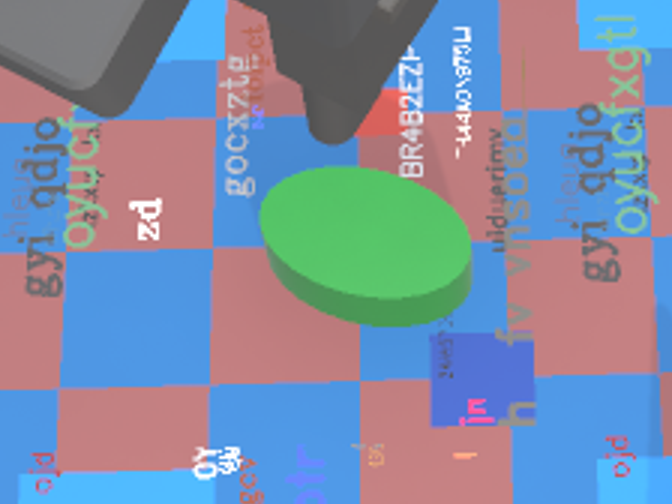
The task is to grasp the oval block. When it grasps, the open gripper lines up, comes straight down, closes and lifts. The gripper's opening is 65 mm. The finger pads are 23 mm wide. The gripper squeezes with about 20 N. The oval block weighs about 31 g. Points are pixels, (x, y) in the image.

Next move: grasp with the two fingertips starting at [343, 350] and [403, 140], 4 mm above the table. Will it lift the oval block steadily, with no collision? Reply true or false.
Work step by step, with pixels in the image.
Way in: clear.
The fingers overlap it by 16 mm from their tips.
Width at the pads: 36 mm
Once gripped, the pads press on it head-on.
Weight: about 31 g
Center of mass: [367, 247], 1 mm horizontally from the middle of where it's gripped
The pads can hold that.
Answer: true
